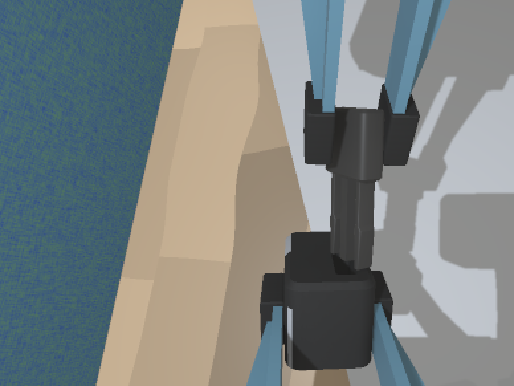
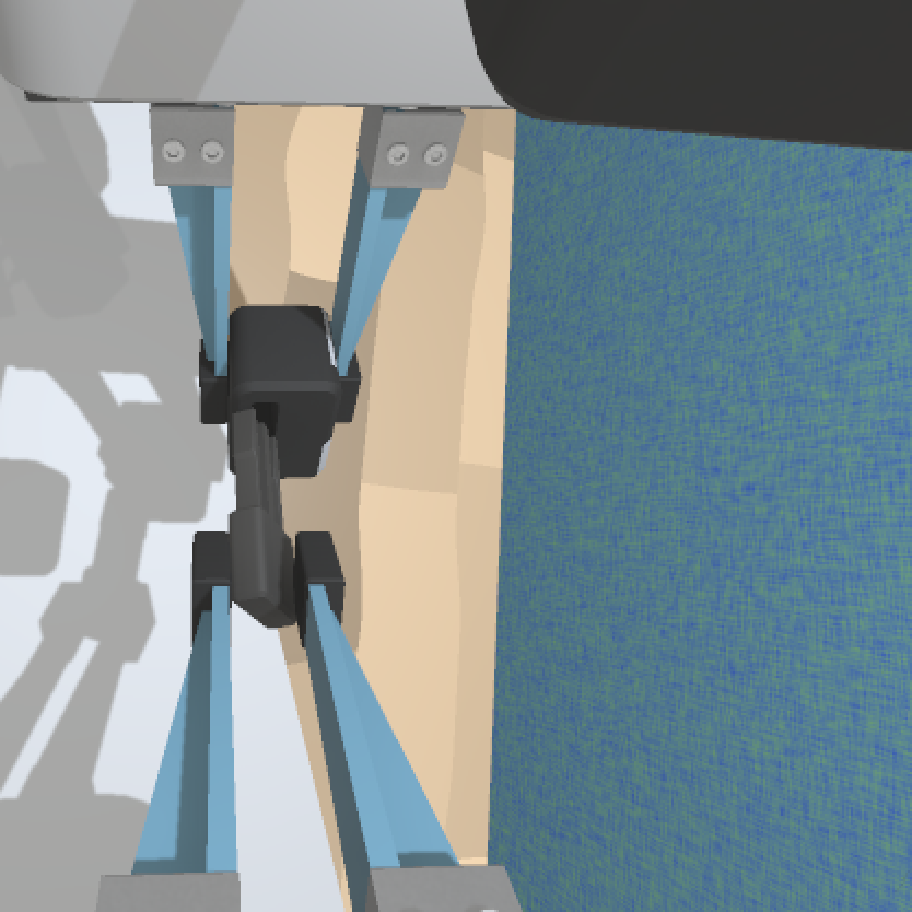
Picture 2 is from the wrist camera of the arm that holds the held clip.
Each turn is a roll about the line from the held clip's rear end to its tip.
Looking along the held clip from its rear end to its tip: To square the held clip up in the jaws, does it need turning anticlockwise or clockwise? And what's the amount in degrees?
Clockwise, 25°
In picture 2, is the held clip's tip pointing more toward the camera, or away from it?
Away
